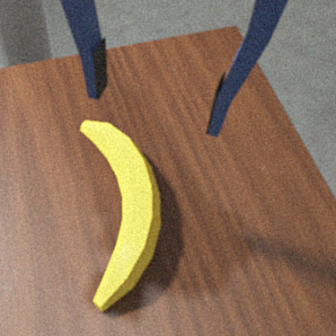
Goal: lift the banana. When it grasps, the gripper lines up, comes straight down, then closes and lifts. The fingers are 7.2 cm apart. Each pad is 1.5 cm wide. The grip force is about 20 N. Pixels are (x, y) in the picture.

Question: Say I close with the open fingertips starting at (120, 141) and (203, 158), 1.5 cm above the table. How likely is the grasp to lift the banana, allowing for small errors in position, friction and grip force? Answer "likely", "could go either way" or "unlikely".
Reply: unlikely
